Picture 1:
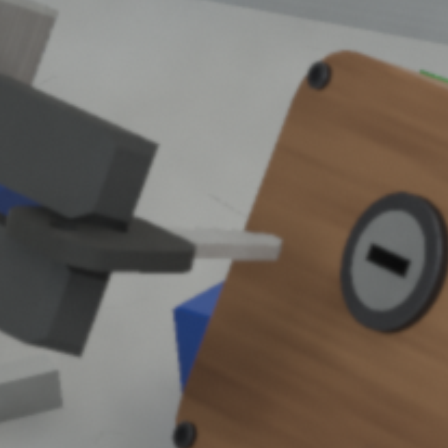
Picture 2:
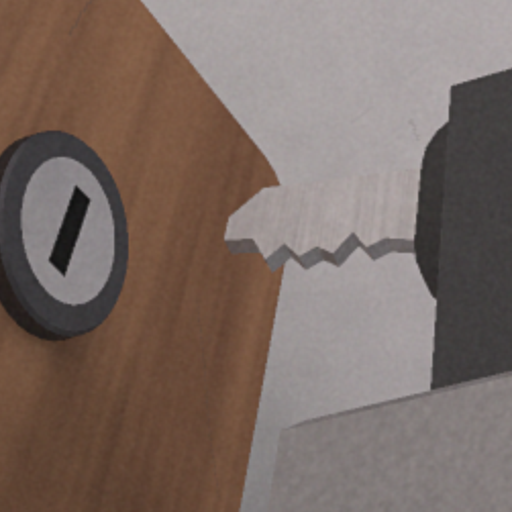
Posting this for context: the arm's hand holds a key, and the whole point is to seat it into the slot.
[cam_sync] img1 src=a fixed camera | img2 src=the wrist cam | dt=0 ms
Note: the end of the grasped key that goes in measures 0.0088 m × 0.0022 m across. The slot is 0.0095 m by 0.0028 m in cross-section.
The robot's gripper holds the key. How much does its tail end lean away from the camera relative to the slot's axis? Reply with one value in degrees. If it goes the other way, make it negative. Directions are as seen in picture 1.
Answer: +1.6

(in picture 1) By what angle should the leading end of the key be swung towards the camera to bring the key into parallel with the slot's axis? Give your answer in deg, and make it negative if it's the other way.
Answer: -1.6

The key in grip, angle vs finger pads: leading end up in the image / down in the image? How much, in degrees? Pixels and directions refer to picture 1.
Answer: up, 11.2°

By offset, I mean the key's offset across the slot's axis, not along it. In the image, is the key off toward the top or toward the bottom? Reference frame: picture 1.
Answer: Bottom

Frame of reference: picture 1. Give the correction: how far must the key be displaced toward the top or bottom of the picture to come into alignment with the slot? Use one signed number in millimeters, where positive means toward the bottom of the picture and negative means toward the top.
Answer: -2.3 mm

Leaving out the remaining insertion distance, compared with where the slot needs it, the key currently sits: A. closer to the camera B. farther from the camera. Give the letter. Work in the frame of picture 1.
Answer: B

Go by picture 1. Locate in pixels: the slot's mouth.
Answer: (388, 260)

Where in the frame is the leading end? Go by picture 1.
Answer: (275, 244)

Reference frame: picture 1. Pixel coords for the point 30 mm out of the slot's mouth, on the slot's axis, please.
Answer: (236, 216)

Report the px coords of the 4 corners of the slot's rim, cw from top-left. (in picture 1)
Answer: (371, 242), (412, 260), (405, 279), (364, 260)

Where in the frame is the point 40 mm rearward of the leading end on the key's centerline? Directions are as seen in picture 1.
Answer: (43, 237)

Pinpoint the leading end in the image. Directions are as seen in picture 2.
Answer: (230, 235)

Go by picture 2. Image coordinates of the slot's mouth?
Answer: (69, 229)

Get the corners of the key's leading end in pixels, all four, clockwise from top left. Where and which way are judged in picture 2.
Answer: (229, 217), (236, 231), (231, 253), (223, 239)

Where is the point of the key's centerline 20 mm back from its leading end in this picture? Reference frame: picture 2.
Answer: (428, 211)

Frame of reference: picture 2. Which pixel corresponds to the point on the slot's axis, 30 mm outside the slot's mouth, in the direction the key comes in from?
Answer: (332, 154)

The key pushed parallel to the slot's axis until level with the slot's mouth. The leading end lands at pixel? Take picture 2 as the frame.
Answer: (74, 278)

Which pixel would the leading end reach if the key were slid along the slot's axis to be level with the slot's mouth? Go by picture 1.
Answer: (364, 270)
